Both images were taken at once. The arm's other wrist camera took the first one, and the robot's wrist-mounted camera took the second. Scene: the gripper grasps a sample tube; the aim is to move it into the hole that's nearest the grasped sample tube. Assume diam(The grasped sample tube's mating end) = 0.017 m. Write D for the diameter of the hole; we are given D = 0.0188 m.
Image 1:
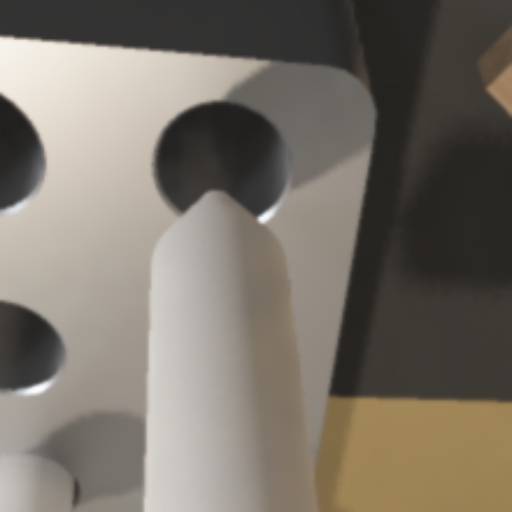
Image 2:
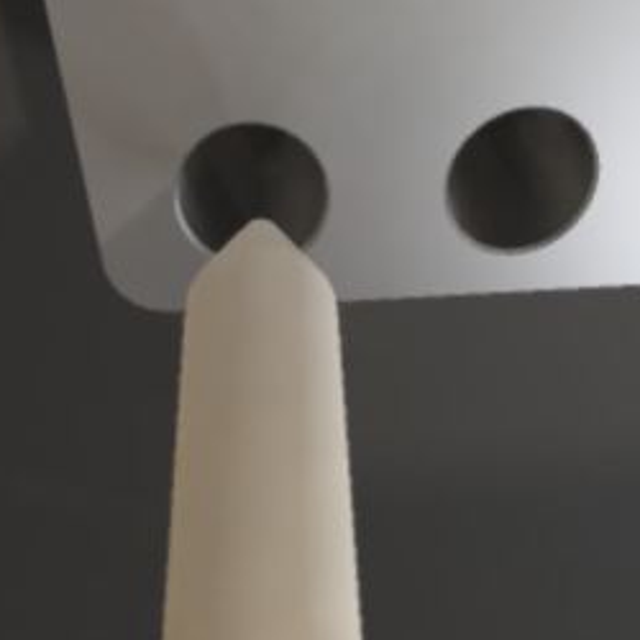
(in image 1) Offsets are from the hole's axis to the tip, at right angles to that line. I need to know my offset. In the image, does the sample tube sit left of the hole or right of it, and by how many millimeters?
Left of it, 1.0 mm
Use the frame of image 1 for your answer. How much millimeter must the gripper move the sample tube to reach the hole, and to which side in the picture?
1.0 mm to the right
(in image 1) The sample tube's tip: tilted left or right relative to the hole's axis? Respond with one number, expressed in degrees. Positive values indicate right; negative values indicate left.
-1
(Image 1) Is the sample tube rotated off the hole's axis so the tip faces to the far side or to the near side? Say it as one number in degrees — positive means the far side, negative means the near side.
1
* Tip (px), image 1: (216, 205)
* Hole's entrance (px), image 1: (223, 170)
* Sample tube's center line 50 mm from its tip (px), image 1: (229, 469)
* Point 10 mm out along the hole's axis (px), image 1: (223, 210)
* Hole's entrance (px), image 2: (252, 200)
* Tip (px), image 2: (261, 235)
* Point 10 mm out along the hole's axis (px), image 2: (253, 243)
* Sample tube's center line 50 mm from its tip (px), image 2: (262, 541)
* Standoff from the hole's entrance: 0.86 cm
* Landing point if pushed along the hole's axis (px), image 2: (260, 198)
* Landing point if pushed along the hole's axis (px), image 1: (216, 171)
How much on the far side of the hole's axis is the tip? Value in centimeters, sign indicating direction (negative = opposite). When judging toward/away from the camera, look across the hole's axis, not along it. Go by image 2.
-0.02
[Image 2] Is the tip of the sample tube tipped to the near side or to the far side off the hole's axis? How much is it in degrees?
Near side, 1°
